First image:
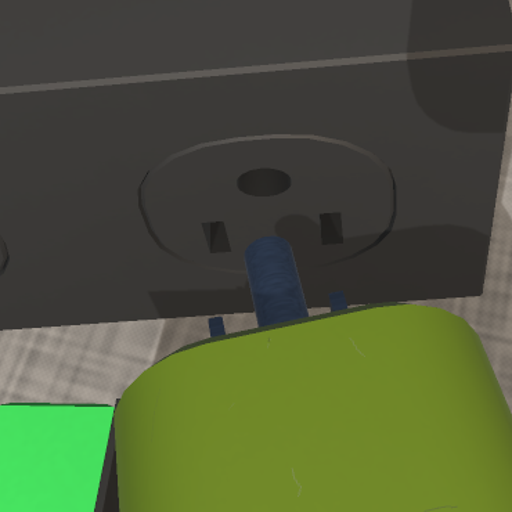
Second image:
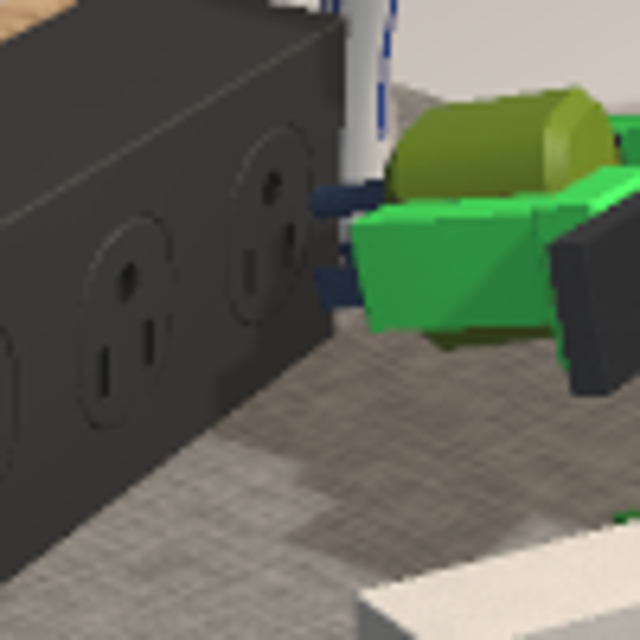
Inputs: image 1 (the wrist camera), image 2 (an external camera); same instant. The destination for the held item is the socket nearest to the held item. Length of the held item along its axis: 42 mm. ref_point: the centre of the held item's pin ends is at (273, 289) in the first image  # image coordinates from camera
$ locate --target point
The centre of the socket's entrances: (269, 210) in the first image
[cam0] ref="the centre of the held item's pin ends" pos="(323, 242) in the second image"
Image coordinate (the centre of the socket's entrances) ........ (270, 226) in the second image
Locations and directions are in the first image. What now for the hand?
Tilt the held item's rear end 8.4° left and 16.3° to the far side, pivoting on its tip. Move the held item 0.8 mm to the near side. Then slide it straight in.
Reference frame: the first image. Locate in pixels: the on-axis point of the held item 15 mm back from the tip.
(302, 415)
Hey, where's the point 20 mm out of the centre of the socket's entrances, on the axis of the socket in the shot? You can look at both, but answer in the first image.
(277, 398)
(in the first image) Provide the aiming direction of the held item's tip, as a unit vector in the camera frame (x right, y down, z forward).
[-0.17, -0.55, 0.82]
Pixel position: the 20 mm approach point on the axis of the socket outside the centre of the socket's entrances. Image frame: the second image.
(395, 252)
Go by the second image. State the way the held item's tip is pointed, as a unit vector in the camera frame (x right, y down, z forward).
[-0.96, 0.11, 0.27]
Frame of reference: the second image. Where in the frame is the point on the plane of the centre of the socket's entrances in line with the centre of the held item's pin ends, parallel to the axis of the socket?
(270, 231)
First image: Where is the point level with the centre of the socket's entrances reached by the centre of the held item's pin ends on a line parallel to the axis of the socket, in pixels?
(269, 214)
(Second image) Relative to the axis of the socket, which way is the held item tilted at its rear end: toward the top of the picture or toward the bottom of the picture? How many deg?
18.1° up
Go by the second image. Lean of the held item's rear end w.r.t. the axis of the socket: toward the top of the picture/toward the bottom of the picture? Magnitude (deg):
18.1° up
